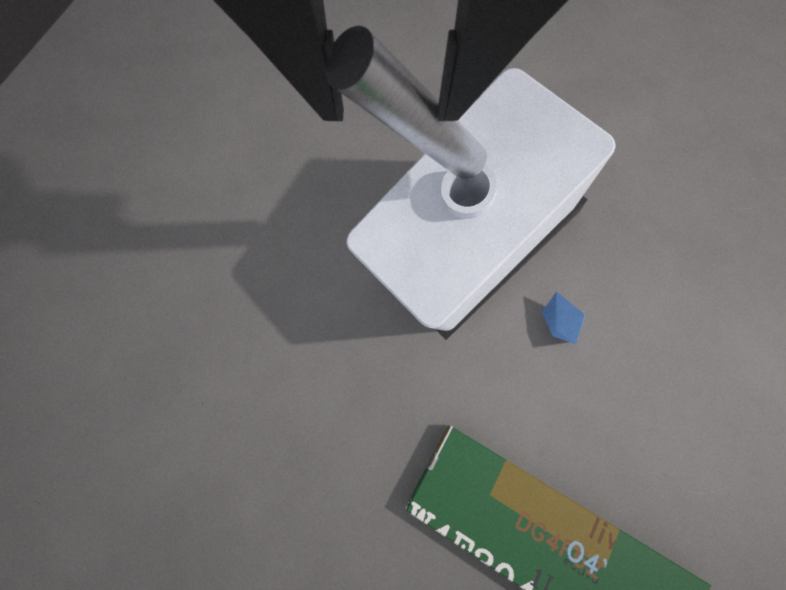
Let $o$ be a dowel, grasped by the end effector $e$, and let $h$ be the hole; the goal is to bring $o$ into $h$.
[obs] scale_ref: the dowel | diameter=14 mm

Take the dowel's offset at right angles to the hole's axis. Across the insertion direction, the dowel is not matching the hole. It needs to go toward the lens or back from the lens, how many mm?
Toward the lens, 7.4 mm.

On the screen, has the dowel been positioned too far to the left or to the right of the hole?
It has been positioned too far to the right.

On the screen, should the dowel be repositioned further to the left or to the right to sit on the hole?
It should be repositioned further to the left.

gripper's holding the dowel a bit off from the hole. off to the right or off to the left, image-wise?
to the right

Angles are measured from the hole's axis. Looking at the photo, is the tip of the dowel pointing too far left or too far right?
It's pointing too far right.
